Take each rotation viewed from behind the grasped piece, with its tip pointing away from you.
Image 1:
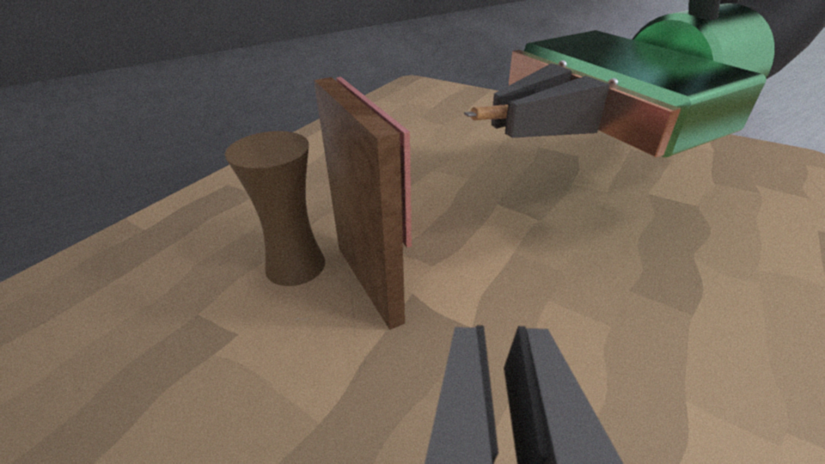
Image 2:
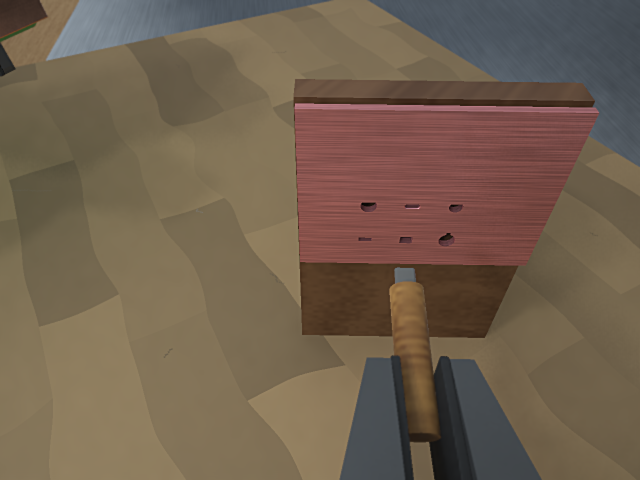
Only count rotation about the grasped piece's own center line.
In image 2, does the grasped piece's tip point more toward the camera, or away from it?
away
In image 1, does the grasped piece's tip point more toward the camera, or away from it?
toward
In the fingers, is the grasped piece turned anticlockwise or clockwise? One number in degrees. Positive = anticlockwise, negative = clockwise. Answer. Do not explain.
0
